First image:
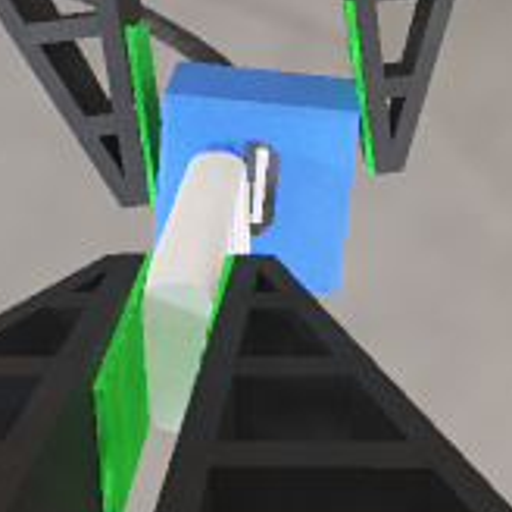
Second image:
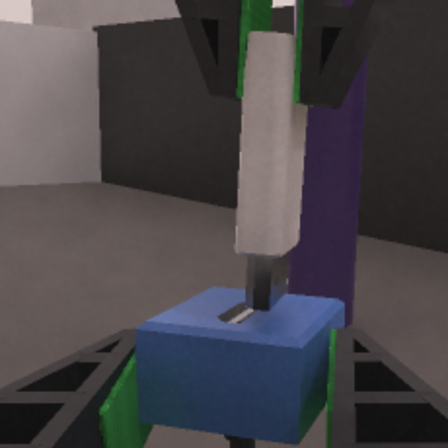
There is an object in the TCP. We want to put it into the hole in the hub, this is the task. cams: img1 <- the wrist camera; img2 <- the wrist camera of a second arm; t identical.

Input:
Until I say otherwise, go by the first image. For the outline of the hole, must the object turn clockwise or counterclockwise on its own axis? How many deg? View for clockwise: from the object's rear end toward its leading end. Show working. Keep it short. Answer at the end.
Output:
Across its leading end, its midline runs from [211, 189] to [244, 189]
Matched to the hole, that would run from [211, 187] to [244, 191]
So it's rolled about 7° counterclockwise
Final answer: Clockwise, 7°
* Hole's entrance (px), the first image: [259, 189]
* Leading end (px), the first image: [227, 189]
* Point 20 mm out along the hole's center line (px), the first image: [250, 253]
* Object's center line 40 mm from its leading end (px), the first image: [183, 345]
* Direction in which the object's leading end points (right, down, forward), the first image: [0.00, -0.31, 0.95]
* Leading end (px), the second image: [265, 300]
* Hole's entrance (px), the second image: [242, 310]
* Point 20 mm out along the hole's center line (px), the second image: [244, 193]
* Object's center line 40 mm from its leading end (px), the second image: [280, 56]
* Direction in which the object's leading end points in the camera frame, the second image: [-0.08, 0.99, 0.15]
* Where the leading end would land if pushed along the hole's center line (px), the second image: [265, 314]
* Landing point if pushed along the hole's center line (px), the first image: [229, 182]
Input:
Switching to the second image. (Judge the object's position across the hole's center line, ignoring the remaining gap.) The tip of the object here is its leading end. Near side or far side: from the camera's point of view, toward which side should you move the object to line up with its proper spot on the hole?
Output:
Far side
